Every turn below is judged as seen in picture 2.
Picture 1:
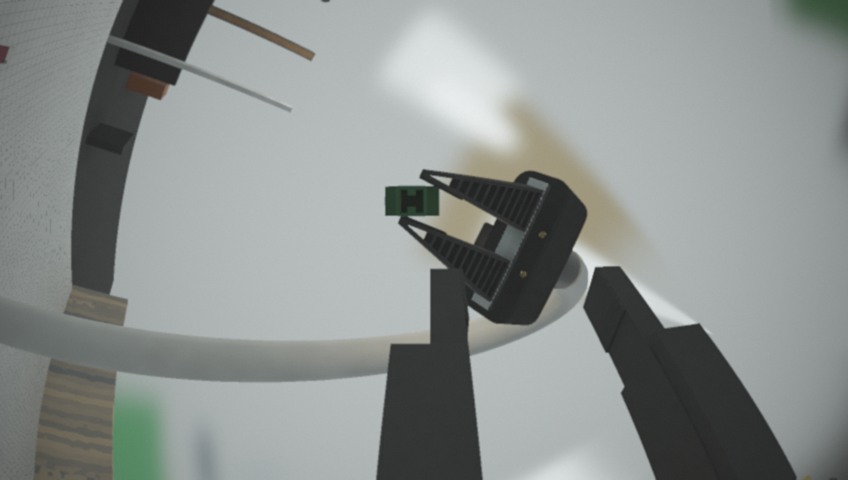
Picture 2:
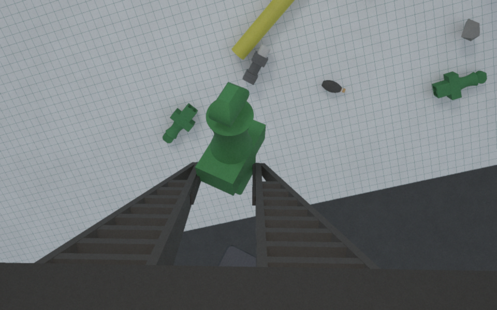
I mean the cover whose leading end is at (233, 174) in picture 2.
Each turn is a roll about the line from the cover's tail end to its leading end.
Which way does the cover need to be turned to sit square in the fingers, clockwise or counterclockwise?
Counterclockwise
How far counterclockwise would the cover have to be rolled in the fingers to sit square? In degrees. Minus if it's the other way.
25.0
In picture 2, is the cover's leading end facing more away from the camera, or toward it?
Away
